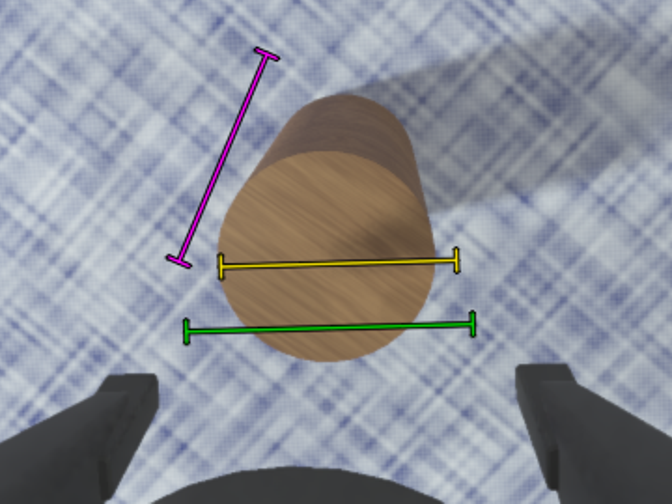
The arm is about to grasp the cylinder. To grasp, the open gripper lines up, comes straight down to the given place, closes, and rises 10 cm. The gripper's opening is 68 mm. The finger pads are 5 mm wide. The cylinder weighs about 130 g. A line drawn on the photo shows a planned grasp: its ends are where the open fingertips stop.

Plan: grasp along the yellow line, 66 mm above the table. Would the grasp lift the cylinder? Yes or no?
Yes
